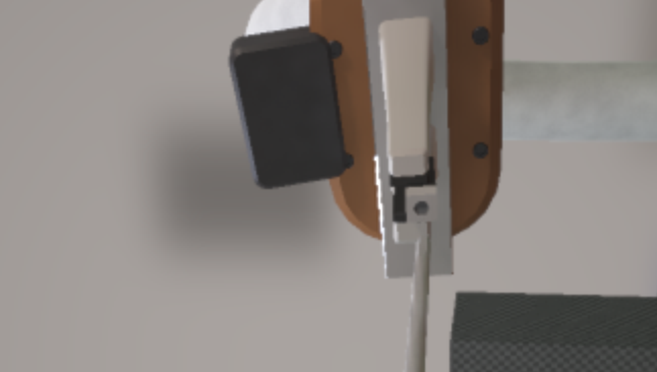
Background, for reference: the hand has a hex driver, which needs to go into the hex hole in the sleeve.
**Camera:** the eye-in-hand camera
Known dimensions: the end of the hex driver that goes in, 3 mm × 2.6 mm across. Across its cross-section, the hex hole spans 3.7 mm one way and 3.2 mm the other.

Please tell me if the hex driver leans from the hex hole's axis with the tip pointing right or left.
right
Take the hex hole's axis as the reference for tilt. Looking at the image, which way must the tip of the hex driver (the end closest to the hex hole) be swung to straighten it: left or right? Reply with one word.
left
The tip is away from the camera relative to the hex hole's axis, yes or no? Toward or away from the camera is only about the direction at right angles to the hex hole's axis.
yes
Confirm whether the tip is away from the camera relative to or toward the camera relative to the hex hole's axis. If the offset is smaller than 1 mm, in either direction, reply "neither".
away
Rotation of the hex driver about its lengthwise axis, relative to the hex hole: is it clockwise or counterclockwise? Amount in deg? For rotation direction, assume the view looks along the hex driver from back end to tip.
Can't tell exactly from this view: somewhere between 9.0° clockwise and 27.0° counterclockwise. I'd look again from closer, or from another side.
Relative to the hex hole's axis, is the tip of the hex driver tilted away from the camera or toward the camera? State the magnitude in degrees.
3.3° away
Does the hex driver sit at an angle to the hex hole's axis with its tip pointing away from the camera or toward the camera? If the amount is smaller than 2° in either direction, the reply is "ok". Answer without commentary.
away
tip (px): [423, 242]
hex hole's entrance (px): [421, 208]
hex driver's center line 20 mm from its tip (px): [420, 285]
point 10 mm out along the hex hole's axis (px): [422, 228]
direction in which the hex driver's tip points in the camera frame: [0.11, -0.53, 0.84]
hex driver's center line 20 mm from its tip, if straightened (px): [425, 290]
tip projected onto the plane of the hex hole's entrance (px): [422, 219]
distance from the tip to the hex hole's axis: 2.4 mm
